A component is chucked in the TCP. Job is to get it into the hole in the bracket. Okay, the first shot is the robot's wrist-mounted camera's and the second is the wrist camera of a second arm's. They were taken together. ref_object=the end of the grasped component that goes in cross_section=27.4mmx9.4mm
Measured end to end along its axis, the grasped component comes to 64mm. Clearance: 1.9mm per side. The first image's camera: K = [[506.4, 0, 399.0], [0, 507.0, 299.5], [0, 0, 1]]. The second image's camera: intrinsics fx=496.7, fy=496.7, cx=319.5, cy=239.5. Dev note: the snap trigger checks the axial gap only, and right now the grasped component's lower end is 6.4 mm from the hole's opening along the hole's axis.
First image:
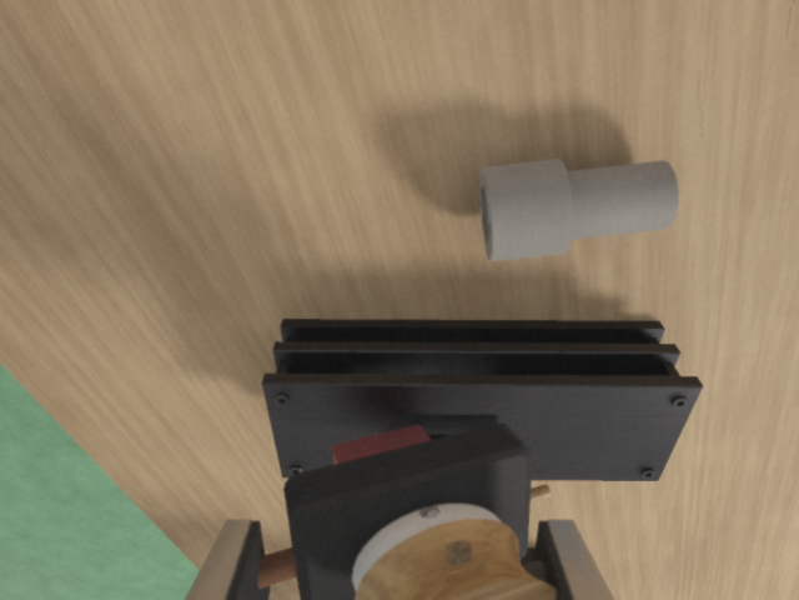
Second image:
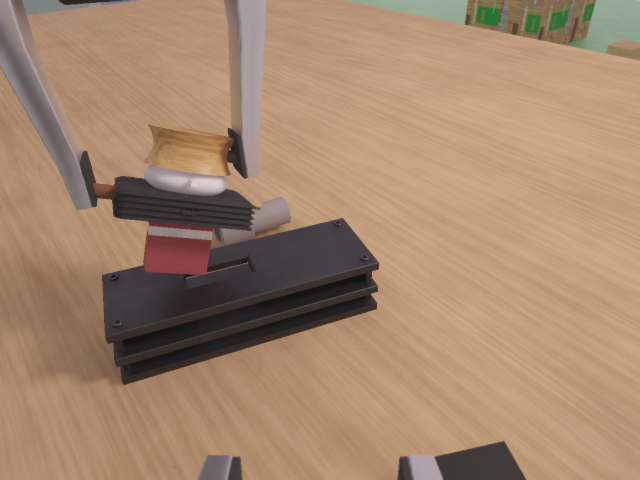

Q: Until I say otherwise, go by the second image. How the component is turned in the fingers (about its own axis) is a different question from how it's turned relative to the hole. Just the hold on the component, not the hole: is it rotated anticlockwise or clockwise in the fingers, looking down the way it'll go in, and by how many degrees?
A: Anticlockwise, 2.7°
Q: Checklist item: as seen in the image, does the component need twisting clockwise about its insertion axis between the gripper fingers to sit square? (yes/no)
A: Yes
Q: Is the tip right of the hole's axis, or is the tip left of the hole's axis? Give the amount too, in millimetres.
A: left, 19.7 mm
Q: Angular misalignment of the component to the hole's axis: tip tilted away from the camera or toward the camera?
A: toward
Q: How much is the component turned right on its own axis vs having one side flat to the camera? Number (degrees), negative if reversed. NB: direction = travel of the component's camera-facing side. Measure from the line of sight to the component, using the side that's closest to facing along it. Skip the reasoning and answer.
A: 9.6
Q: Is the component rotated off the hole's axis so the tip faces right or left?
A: left
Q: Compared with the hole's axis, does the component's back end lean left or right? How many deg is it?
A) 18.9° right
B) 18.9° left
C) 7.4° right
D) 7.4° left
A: A
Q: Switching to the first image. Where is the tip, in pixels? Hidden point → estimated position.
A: (377, 447)
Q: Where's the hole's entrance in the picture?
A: (442, 431)
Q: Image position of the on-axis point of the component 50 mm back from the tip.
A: (445, 582)
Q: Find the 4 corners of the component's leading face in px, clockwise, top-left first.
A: (333, 444), (417, 424), (418, 449), (335, 470)
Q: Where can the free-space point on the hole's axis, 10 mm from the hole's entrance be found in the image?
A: (444, 458)
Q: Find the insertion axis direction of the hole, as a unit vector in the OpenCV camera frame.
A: [0.01, -0.57, 0.82]
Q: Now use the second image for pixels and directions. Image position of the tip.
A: (174, 270)
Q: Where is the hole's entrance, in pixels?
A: (218, 270)
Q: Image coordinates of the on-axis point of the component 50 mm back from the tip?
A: (189, 163)
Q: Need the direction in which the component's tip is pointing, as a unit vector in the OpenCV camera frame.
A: [-0.19, 0.95, 0.23]
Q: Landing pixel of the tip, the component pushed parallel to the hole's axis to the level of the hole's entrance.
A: (177, 280)
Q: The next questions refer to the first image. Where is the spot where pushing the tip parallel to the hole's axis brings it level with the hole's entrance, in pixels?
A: (378, 430)
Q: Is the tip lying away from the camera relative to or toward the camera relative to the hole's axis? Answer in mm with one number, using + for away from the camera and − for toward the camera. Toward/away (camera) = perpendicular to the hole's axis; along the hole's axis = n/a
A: -0.6
